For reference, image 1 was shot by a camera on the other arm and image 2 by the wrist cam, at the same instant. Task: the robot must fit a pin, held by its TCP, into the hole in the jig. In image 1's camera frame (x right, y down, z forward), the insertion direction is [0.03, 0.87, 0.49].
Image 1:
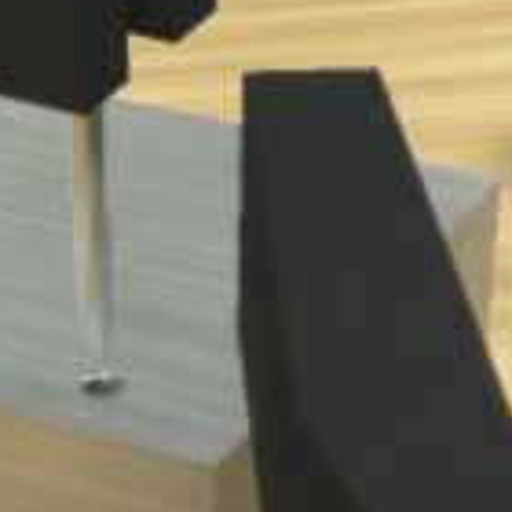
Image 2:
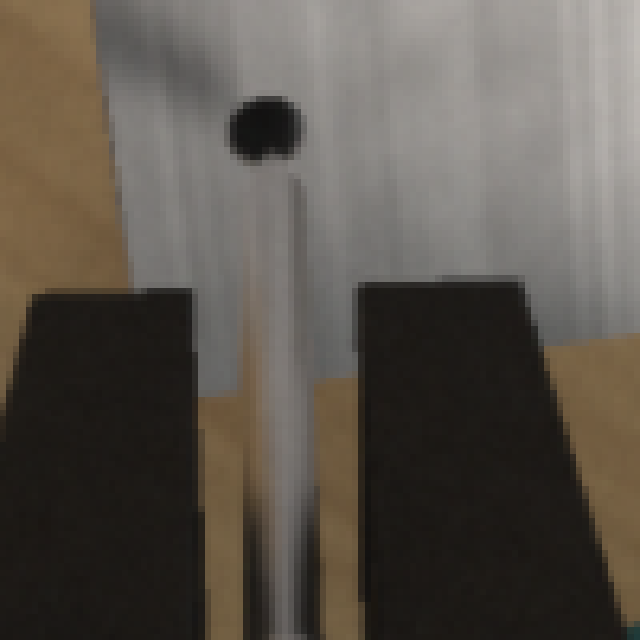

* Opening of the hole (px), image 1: (101,386)
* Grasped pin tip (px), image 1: (101,360)
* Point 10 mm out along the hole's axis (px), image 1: (102,275)
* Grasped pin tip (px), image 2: (271,155)
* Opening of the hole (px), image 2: (266,132)
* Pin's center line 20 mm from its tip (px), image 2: (277,366)
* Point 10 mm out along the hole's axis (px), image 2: (291,230)
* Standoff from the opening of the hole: 2.4 mm
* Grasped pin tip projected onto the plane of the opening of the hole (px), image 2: (265,132)
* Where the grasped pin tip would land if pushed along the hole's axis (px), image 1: (101,386)
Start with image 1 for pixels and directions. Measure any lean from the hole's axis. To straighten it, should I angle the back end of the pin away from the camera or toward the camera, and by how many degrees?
Away from the camera, 5 degrees
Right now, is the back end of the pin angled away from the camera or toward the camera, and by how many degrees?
Toward the camera, 5 degrees
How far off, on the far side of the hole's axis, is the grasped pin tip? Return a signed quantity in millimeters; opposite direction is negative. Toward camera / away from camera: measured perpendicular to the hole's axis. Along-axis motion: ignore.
0.0
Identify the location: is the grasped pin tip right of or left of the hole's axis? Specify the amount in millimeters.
0.0 mm
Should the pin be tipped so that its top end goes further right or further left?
right
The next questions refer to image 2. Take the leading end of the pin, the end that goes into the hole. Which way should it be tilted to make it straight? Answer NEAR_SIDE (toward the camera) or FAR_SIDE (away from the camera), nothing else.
NEAR_SIDE
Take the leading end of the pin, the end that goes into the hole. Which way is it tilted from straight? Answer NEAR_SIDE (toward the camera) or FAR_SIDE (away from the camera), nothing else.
FAR_SIDE
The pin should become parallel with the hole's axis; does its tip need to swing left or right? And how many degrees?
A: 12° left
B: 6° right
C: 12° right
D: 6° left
D
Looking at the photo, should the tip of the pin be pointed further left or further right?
It should be pointed further left.
